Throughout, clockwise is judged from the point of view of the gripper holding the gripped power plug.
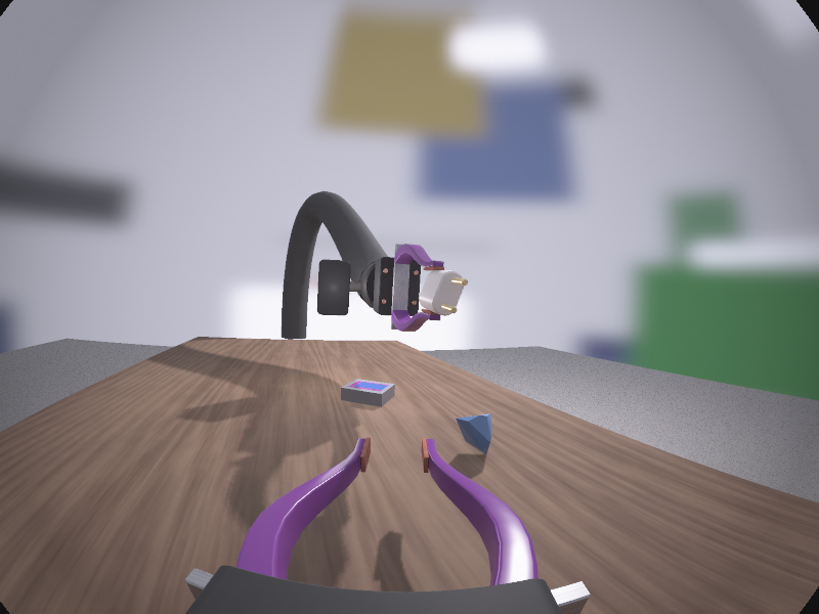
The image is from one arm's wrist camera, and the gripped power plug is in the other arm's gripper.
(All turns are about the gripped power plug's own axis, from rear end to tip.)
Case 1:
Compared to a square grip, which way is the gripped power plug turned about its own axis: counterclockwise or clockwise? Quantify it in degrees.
counterclockwise, 19°
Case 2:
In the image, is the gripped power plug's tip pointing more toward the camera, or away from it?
toward
